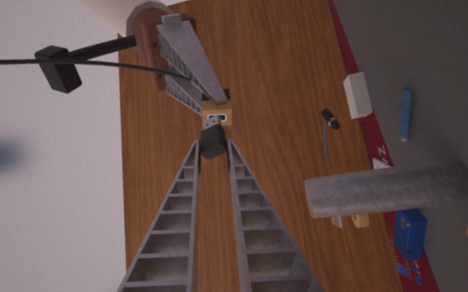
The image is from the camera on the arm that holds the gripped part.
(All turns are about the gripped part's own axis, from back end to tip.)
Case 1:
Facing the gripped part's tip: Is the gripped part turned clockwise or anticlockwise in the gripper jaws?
Clockwise

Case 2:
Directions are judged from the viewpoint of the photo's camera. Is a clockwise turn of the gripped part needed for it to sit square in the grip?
Yes

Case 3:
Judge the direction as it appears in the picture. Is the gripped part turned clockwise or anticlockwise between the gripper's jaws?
Anticlockwise

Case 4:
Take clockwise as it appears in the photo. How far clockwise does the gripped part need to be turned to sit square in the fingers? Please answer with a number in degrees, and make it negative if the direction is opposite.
30
